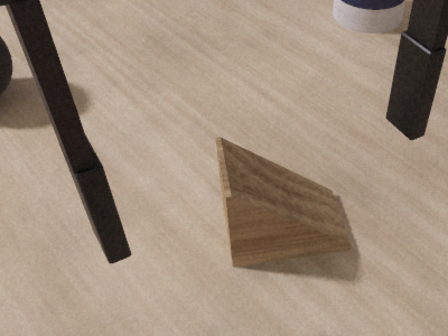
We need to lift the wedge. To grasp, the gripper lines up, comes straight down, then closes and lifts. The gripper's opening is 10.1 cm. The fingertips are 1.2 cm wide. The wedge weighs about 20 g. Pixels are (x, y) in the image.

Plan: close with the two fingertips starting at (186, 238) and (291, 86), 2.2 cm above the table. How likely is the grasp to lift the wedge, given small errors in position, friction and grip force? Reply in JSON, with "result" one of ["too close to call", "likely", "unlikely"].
{"result": "unlikely"}
